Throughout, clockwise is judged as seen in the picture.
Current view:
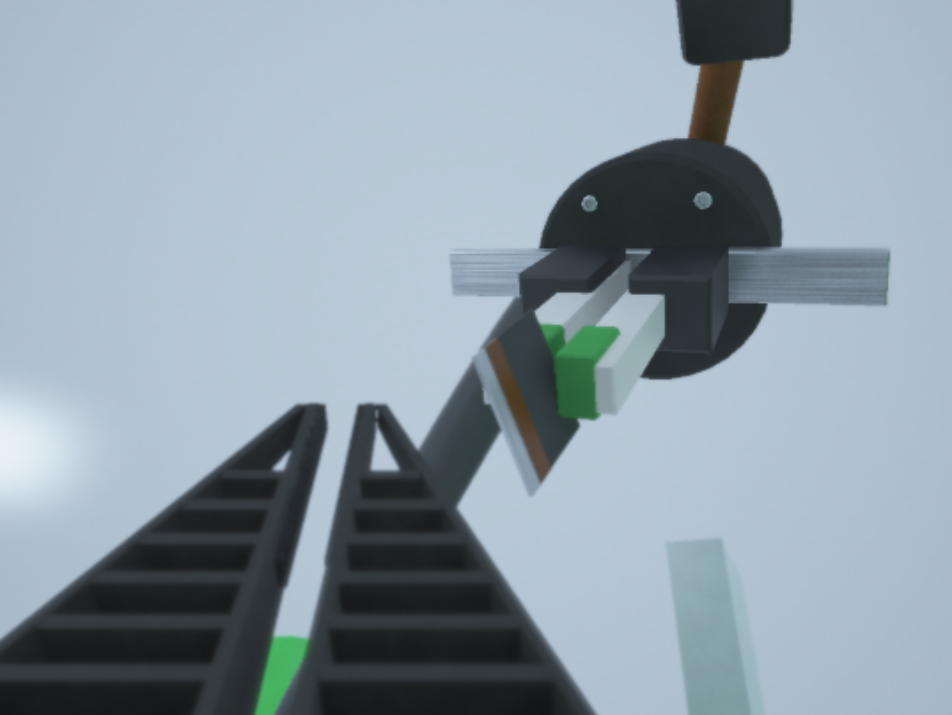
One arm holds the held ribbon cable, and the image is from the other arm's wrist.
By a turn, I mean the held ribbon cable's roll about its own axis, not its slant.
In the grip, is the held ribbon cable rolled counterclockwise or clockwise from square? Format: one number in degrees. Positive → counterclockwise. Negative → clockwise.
19

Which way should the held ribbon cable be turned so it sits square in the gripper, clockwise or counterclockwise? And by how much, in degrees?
19° clockwise
